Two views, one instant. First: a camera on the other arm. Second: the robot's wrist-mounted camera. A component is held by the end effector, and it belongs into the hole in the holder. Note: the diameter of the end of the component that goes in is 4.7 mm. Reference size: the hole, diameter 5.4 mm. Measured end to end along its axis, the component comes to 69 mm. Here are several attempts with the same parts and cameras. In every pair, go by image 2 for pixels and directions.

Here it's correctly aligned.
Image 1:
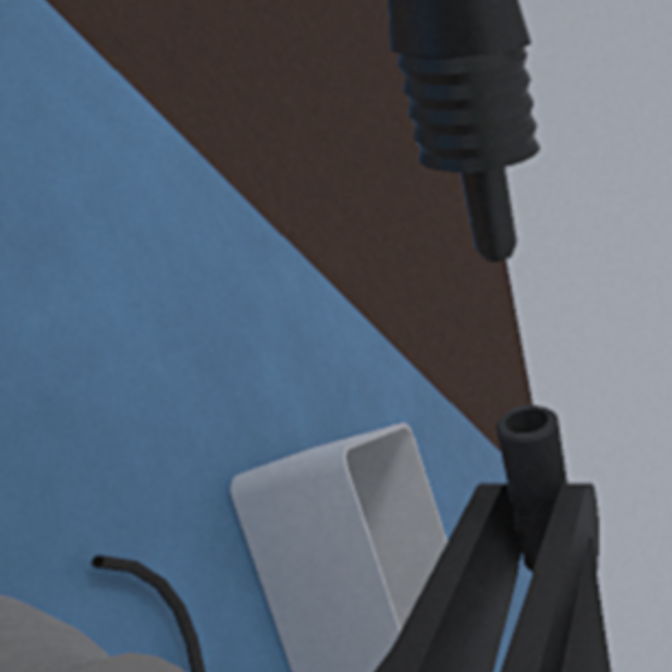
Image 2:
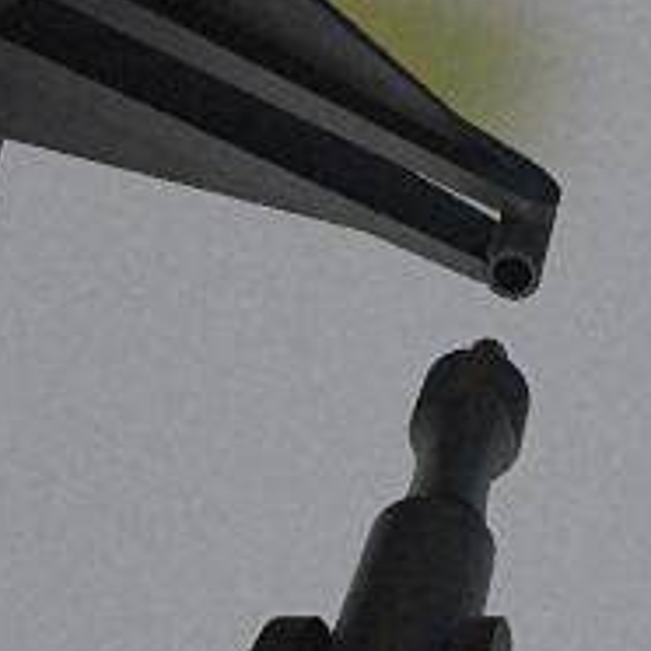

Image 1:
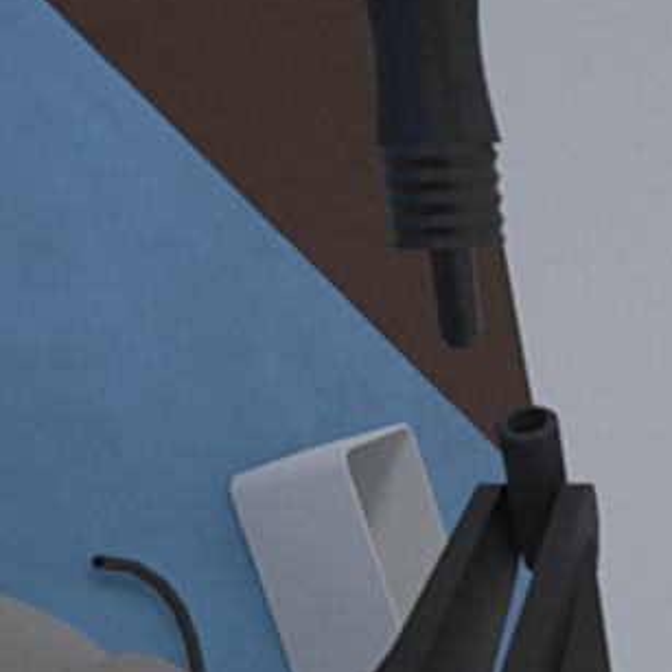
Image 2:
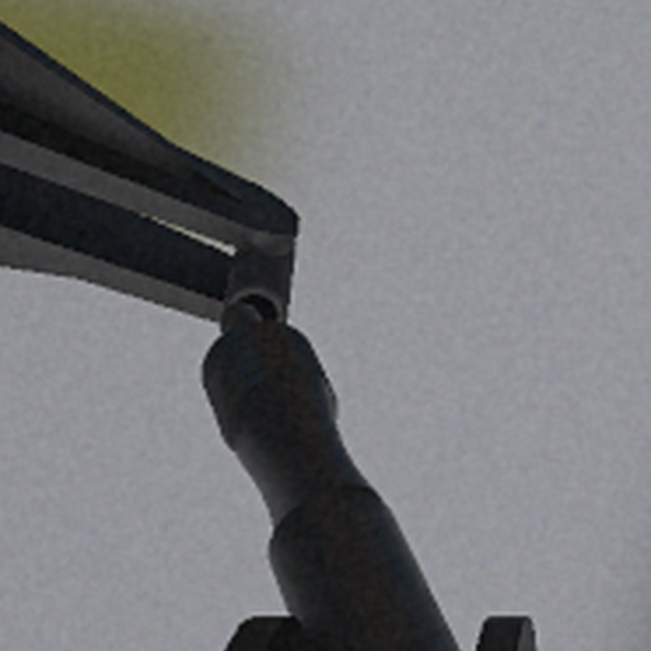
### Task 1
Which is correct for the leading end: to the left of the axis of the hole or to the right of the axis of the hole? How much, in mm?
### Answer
2.1 mm left
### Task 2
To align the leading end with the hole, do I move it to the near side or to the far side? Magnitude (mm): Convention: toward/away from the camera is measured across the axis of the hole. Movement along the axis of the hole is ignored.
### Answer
5.5 mm to the far side
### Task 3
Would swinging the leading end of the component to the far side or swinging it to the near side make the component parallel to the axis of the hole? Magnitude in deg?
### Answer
3 degrees to the far side
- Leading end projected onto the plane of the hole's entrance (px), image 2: [245, 270]

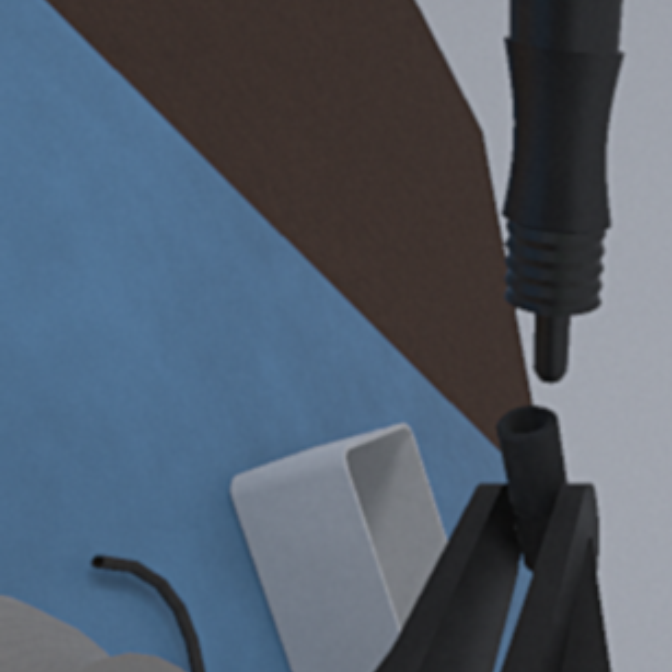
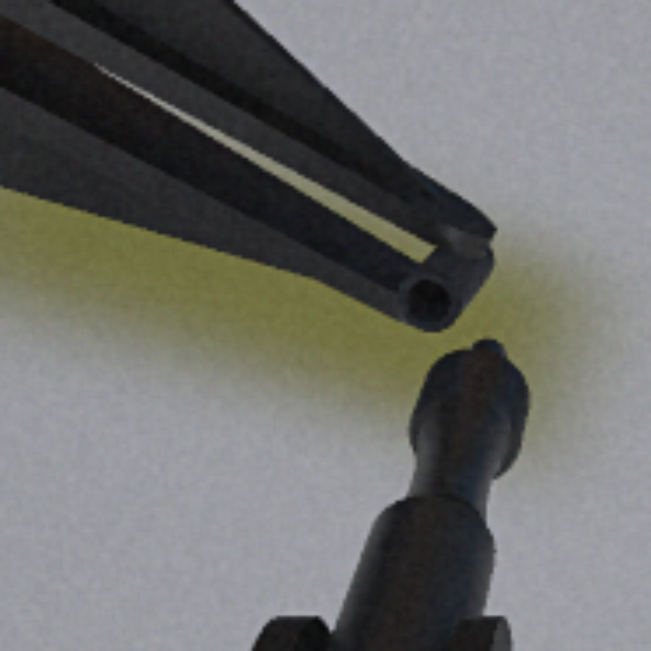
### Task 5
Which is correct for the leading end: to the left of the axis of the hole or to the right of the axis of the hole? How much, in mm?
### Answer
7.2 mm right
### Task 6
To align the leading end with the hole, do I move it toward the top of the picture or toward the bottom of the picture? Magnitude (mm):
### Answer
5.7 mm up
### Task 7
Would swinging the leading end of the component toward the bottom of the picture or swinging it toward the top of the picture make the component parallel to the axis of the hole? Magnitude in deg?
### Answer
11 degrees down
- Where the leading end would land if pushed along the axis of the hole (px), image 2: [490, 349]
